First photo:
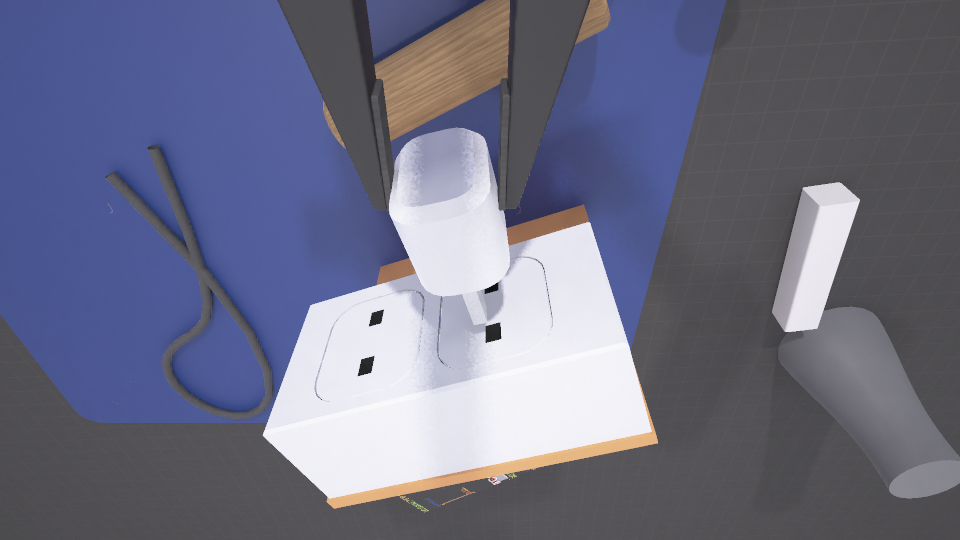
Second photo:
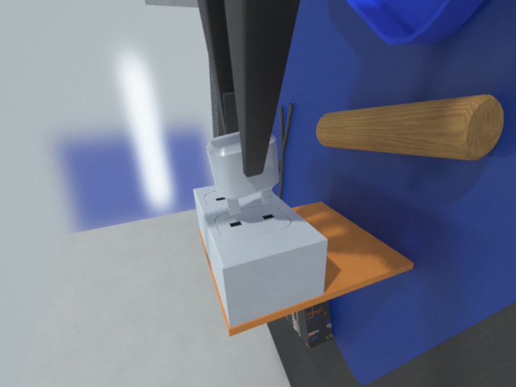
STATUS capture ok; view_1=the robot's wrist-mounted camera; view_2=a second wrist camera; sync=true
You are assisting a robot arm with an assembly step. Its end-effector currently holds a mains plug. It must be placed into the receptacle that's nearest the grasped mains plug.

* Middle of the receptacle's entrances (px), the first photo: (492, 307)
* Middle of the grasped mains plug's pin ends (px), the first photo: (478, 289)
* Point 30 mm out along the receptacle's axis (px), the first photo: (456, 232)
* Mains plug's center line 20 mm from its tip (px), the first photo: (462, 241)
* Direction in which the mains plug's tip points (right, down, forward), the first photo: [0.23, 0.67, 0.70]
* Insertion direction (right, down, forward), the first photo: [0.34, 0.73, 0.59]
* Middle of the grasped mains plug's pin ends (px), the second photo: (251, 207)
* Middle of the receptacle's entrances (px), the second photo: (252, 220)
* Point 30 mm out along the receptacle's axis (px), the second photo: (249, 175)
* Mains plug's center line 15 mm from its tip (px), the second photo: (248, 187)
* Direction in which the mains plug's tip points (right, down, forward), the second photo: [0.12, 0.84, 0.53]
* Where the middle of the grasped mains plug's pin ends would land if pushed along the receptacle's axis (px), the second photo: (252, 219)
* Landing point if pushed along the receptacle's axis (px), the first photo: (487, 307)
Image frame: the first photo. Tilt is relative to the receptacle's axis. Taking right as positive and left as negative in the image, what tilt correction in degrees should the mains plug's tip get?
5°
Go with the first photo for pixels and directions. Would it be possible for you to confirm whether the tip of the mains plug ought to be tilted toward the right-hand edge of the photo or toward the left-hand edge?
It ought to be tilted toward the right-hand edge.
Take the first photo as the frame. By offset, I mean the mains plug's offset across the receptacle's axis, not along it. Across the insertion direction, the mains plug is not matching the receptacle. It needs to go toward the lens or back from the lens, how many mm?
Toward the lens, 1 mm.
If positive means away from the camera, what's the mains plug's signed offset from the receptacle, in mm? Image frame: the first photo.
+1 mm
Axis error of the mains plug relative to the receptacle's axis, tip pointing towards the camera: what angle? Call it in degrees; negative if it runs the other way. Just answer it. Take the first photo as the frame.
-9
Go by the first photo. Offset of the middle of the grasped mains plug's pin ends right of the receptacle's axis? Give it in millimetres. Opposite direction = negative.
-1
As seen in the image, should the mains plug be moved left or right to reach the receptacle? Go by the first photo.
Right
